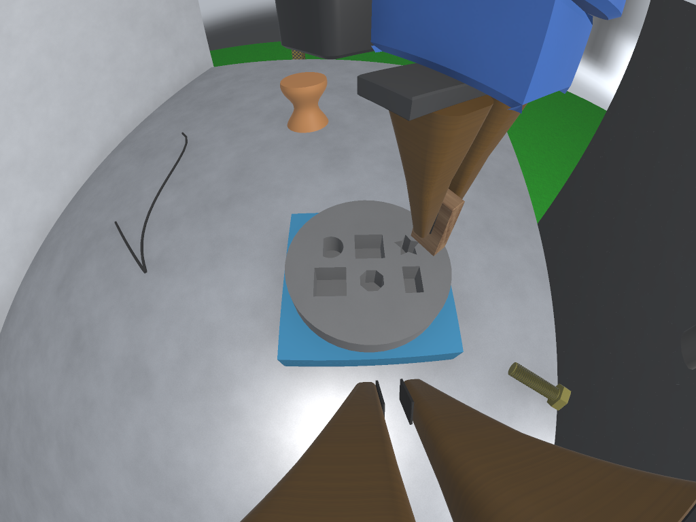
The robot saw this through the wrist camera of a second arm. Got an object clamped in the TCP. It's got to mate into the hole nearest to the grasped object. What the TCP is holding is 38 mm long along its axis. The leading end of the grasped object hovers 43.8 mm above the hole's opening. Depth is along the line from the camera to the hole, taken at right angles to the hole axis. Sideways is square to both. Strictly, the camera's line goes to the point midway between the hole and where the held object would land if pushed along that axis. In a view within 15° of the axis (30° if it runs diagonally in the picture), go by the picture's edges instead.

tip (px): x=427, y=241
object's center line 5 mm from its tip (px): x=429, y=236
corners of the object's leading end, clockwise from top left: x=410, y=236, x=422, y=227, x=444, y=247, x=433, y=256
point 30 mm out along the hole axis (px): x=422, y=255
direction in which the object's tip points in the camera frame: [0.03, 0.51, 0.86]
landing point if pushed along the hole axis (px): x=413, y=279
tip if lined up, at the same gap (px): x=427, y=241
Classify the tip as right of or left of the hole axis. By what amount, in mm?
right, 0.2 mm
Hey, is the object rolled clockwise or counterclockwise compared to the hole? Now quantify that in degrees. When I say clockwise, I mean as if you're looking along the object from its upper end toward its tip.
counterclockwise, 37.6 degrees
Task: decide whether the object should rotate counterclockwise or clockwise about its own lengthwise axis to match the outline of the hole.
clockwise
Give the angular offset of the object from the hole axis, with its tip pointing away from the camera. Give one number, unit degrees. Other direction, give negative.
2.2
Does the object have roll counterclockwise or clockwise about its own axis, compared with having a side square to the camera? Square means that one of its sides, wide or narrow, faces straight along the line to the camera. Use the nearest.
clockwise
